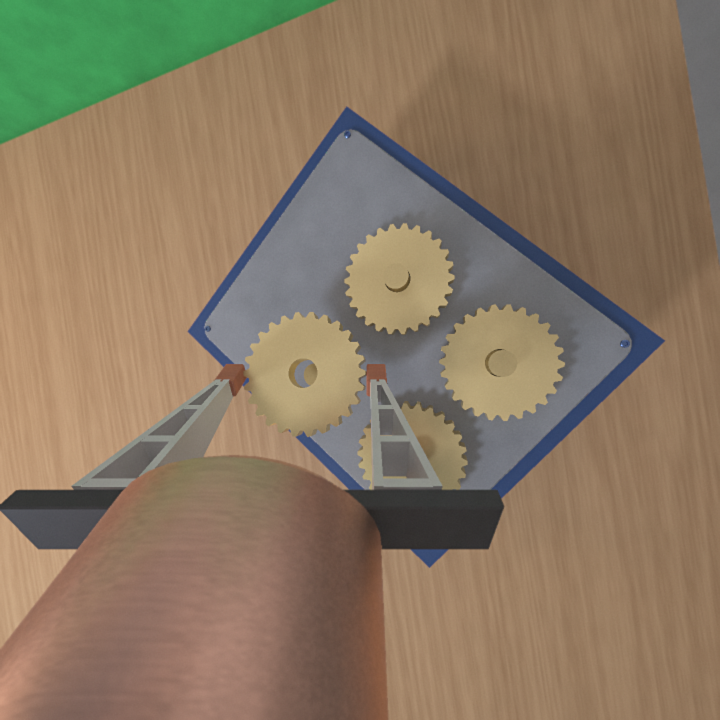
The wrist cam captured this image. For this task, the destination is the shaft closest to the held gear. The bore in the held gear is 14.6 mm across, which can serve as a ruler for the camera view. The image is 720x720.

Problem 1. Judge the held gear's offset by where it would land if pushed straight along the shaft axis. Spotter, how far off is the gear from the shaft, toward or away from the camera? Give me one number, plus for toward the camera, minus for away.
+3.1 mm

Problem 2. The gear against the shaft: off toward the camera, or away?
toward the camera

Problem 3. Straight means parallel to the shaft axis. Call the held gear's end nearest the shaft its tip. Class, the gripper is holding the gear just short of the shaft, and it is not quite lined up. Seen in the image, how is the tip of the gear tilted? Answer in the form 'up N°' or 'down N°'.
down 6°

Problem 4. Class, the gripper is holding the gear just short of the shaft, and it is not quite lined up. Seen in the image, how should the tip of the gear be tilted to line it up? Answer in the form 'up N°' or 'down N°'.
up 6°

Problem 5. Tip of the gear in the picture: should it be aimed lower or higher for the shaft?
higher

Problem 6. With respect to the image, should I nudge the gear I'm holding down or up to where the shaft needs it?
down

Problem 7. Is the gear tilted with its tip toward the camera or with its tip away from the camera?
It's tilted 8° with its tip away from the camera.

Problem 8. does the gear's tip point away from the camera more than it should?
yes
